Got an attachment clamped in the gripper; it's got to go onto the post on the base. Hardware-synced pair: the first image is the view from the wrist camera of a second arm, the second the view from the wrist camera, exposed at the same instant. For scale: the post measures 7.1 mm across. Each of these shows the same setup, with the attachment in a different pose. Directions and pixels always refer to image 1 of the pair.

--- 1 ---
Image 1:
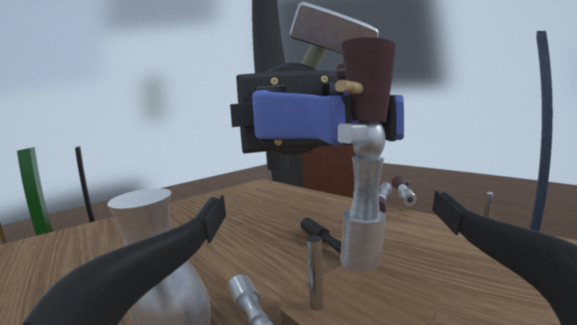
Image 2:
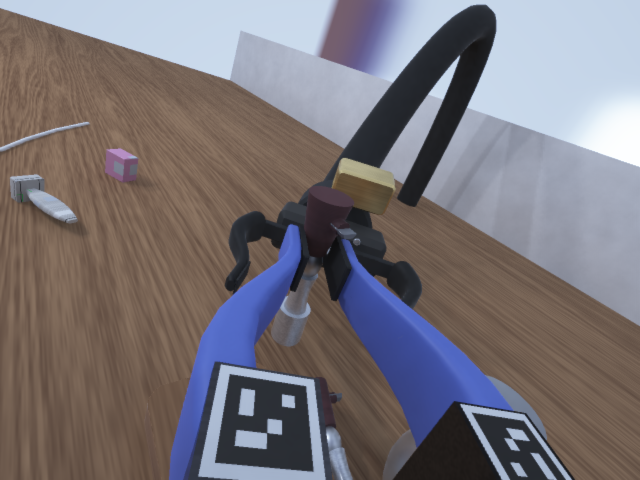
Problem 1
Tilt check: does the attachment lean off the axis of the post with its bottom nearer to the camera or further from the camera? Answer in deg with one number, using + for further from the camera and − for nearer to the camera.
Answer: -1.7
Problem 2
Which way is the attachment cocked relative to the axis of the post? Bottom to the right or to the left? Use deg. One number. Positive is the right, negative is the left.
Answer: -3.7
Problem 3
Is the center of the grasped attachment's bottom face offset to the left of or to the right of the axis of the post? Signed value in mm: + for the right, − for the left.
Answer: +19
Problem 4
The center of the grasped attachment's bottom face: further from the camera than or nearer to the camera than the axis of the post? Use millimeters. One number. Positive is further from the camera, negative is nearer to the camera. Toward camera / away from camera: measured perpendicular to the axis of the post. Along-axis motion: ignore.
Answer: -27
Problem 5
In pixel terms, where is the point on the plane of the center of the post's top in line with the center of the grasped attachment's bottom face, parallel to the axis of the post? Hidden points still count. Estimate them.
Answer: (360, 269)

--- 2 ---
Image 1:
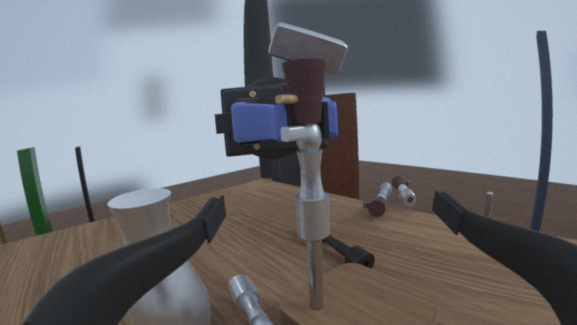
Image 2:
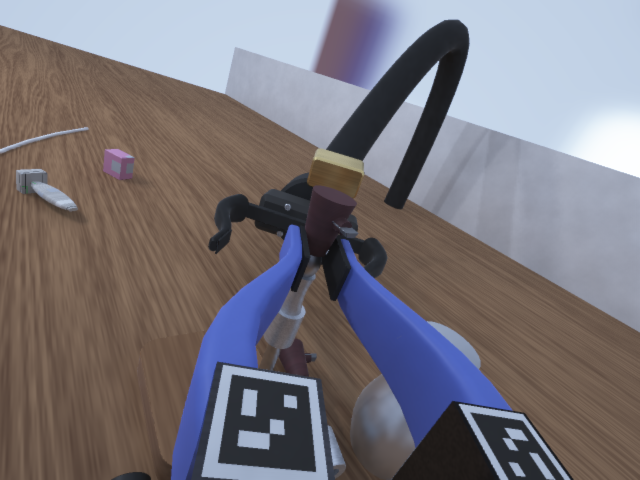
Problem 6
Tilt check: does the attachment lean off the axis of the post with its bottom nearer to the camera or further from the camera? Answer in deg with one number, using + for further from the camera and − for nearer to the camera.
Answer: 0.0
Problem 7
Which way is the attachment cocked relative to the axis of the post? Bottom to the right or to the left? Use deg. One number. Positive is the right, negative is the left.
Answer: 0.0
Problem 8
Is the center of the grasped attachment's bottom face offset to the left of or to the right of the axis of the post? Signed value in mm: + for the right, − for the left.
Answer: 0
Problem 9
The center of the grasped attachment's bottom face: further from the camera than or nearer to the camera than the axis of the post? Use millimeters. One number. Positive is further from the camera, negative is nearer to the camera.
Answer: 0
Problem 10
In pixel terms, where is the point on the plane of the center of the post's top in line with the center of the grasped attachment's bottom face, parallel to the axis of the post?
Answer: (314, 238)

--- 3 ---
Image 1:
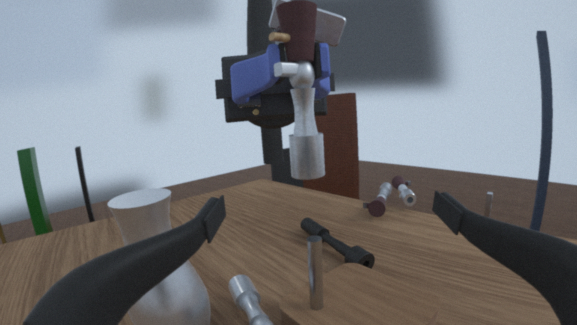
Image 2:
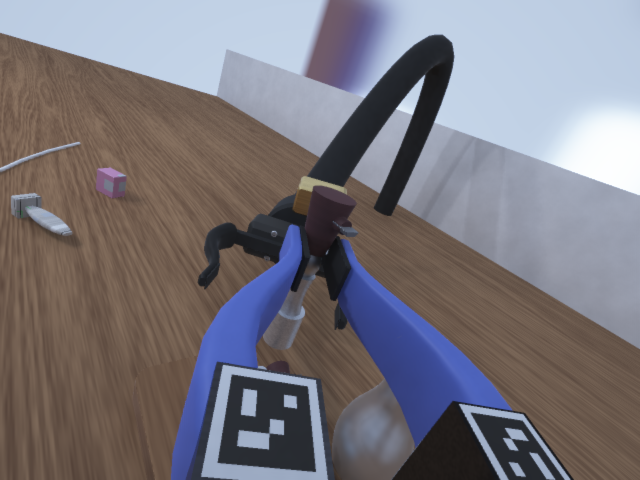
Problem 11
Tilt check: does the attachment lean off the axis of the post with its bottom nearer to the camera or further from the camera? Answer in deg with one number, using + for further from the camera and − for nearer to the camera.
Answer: +1.0
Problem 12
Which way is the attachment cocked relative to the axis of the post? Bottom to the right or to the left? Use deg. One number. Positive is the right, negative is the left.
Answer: 0.0
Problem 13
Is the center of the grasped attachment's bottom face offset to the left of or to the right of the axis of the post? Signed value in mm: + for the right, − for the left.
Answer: -1
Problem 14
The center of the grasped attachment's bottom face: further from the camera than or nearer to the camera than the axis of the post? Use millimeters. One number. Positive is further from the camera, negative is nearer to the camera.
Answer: +5
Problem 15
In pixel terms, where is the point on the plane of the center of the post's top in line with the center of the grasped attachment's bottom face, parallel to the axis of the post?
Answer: (311, 234)

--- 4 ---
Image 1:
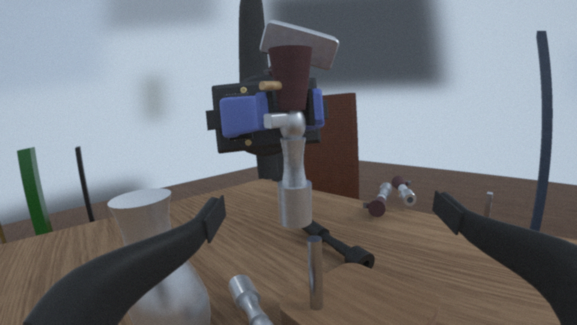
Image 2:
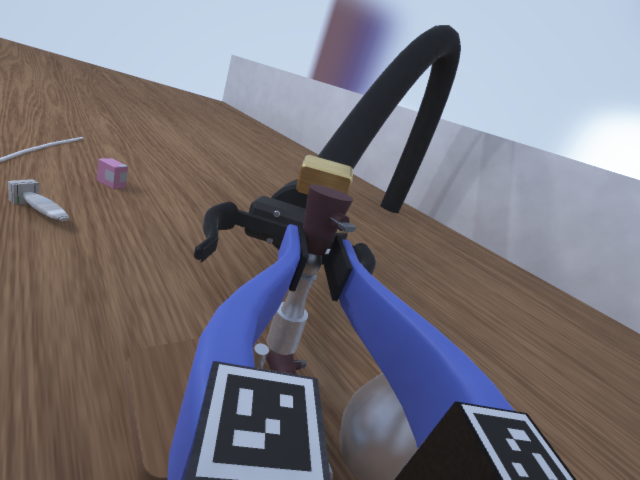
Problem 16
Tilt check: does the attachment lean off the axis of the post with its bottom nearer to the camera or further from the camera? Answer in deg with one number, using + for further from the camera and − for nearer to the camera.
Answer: +3.4
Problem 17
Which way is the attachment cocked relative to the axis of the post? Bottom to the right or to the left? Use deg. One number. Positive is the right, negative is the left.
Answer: -2.2
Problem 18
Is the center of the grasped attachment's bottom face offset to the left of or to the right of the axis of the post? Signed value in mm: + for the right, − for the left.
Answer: -8
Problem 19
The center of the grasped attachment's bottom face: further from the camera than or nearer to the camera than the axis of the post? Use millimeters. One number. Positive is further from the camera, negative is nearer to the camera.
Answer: +2
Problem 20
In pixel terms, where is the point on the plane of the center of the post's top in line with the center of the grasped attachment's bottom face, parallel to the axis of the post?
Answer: (296, 238)

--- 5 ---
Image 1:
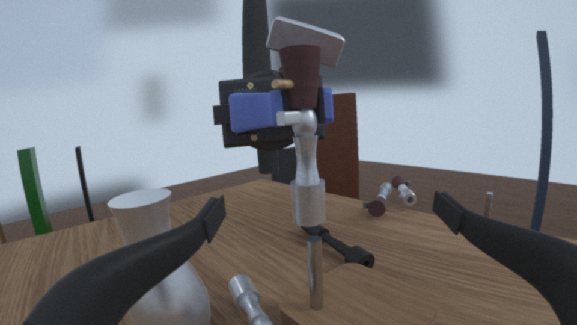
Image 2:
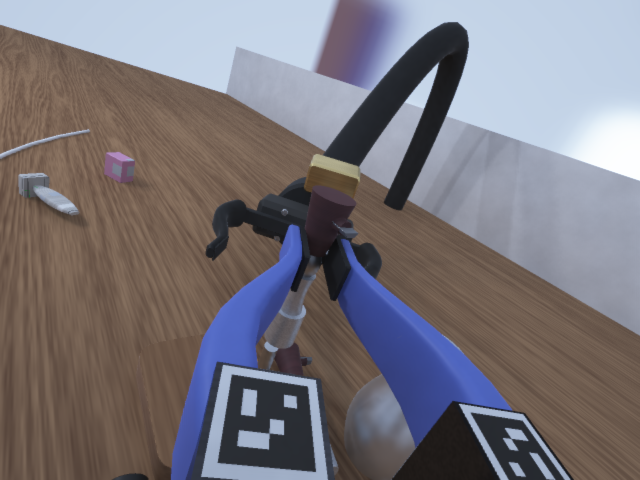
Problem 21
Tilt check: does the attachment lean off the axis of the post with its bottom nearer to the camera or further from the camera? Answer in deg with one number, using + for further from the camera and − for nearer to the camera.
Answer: -0.1
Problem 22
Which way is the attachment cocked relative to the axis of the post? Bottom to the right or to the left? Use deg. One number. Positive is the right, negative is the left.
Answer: -0.4
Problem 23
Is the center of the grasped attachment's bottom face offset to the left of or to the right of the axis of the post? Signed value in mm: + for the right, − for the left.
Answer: -2
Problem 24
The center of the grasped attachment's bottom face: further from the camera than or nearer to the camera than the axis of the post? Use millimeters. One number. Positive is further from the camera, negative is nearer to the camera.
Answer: +2
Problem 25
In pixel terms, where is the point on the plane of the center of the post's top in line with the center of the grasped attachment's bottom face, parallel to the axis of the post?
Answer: (310, 237)
